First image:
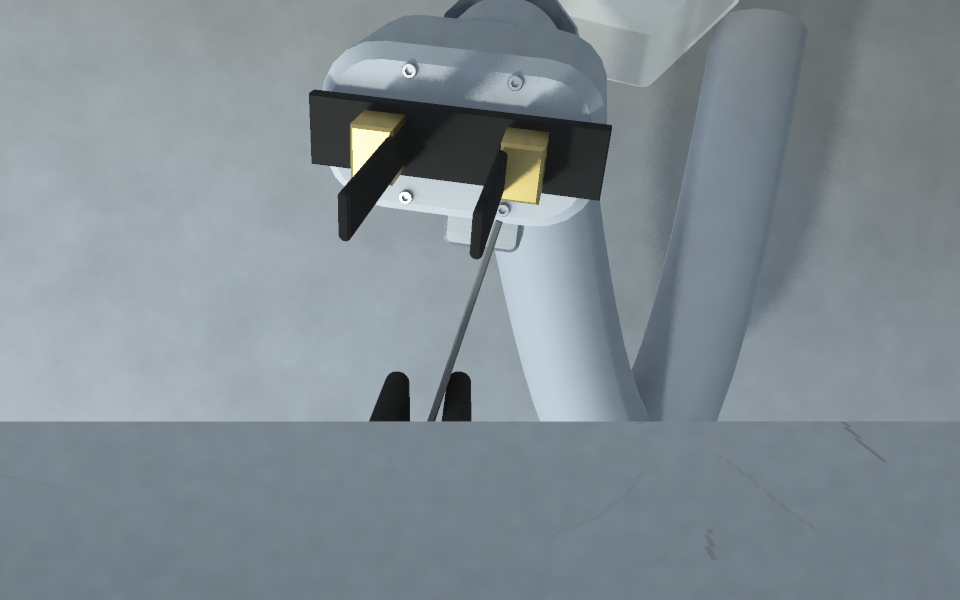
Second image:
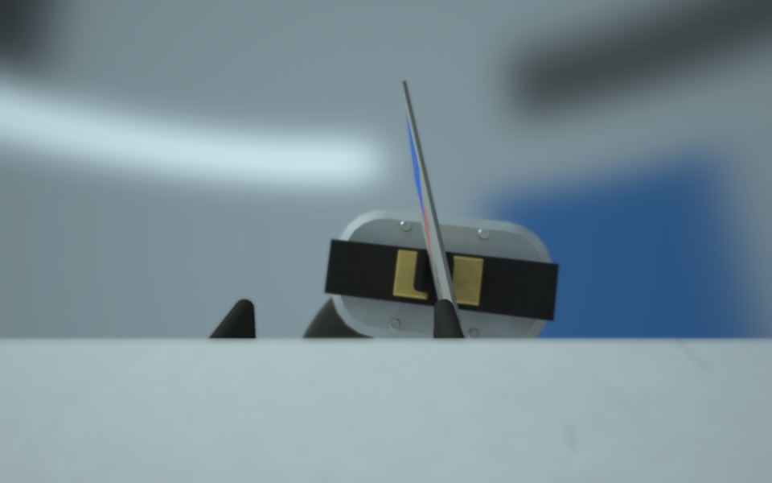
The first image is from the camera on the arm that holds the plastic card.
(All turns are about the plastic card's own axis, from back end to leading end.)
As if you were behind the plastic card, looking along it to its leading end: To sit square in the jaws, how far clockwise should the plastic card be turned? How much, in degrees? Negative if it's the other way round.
-19
